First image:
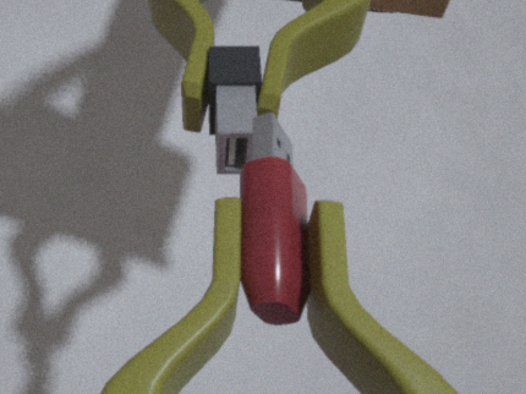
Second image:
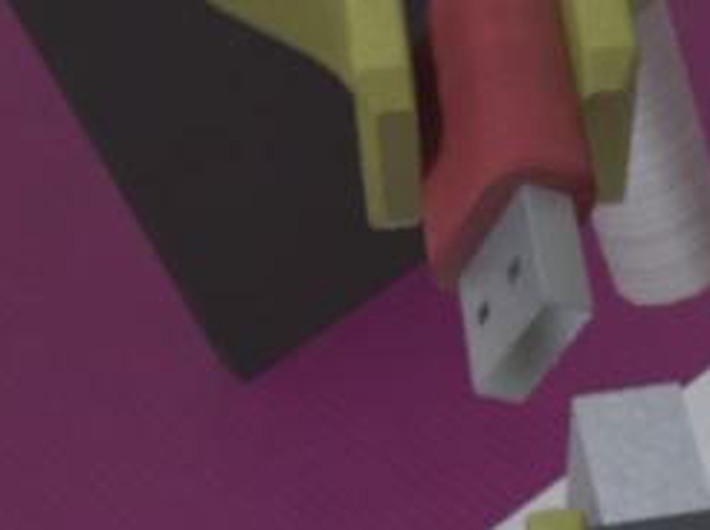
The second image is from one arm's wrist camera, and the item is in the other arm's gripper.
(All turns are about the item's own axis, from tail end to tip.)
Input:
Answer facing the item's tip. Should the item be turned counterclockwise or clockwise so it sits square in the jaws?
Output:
Counterclockwise
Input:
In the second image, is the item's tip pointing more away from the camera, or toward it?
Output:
Toward
